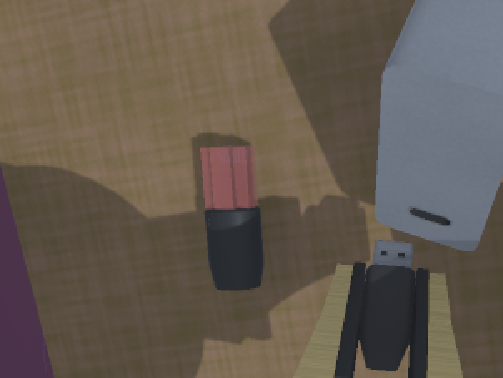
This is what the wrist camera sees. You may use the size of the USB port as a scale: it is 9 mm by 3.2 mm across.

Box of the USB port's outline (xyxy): [410, 208, 450, 225]
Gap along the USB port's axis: 6.6 mm
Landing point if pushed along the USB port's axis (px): [403, 218]

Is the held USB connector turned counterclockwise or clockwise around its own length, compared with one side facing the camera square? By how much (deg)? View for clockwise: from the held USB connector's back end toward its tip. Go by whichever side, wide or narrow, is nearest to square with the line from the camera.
0 deg
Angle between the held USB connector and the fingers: 29 deg
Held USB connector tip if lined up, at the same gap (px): [420, 242]

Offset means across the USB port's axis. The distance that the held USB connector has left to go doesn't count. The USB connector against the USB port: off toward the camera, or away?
away

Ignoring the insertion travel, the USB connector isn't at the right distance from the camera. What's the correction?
Bring it closer to the camera.

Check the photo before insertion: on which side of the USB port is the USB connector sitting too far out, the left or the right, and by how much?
The left, 5.1 mm
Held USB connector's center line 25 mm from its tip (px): [383, 352]

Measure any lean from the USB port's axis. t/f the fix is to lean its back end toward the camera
false
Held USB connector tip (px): [393, 243]

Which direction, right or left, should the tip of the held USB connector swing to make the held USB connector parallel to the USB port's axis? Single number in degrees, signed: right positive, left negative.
14

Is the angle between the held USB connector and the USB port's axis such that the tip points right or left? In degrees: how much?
Left, 14 deg
